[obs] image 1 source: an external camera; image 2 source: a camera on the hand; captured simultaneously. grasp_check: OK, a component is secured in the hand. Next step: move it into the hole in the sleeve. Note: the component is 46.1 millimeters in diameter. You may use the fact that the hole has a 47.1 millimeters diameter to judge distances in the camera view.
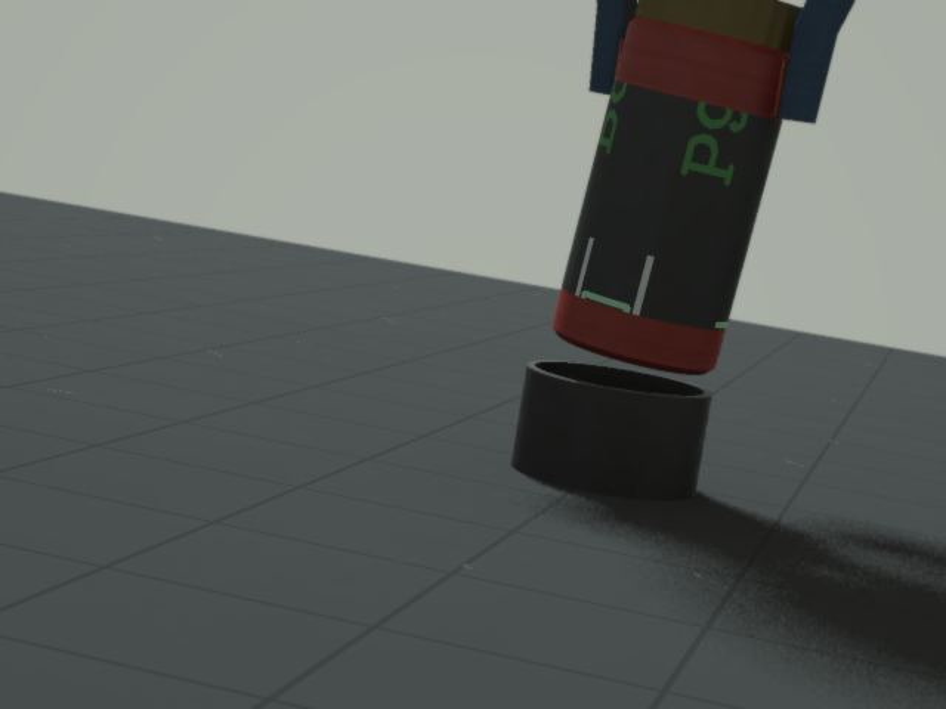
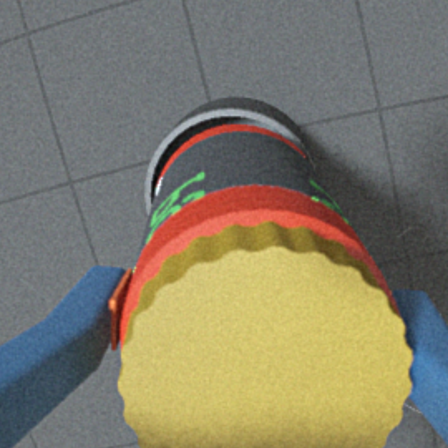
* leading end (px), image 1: (631, 352)
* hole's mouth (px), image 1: (619, 378)
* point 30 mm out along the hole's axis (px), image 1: (637, 270)
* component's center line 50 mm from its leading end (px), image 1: (678, 174)
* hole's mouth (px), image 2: (230, 196)
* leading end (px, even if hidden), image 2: (237, 204)
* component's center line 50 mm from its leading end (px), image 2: (248, 267)
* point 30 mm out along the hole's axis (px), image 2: (222, 227)
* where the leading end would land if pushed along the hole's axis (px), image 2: (239, 197)
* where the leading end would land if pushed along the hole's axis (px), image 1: (627, 380)
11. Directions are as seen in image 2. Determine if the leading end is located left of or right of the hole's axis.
right
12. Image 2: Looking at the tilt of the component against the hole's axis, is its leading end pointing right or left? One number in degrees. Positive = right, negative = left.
-6
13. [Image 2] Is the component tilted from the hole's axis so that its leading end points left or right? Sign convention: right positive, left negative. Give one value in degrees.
-6
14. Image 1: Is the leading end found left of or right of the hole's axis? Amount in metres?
right, 0.0022 m
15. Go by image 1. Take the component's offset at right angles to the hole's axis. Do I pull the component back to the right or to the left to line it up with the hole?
left
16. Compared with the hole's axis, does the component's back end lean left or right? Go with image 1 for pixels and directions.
right
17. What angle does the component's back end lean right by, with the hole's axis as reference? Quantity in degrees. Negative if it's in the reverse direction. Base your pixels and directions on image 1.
5
